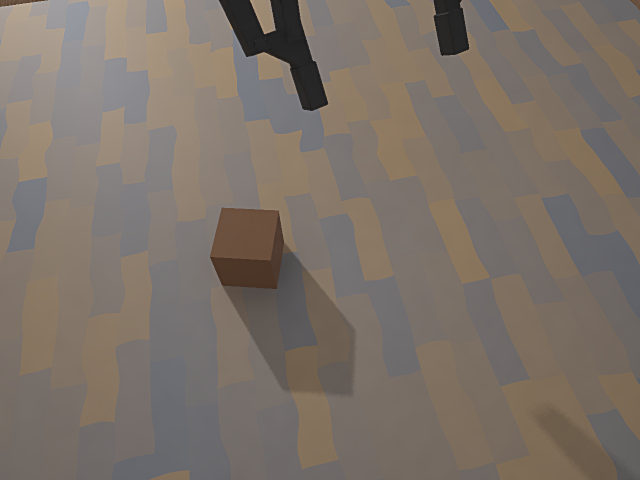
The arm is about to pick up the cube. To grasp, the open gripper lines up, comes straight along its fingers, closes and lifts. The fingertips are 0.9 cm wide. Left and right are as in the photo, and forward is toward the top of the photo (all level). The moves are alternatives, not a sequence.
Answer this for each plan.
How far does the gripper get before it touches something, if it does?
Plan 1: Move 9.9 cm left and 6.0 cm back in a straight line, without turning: All the way
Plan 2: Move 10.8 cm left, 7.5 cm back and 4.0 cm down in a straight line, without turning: About 11.7 cm
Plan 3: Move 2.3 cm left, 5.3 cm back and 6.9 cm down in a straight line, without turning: About 5.1 cm
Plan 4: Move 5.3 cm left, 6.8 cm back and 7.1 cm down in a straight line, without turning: About 5.4 cm
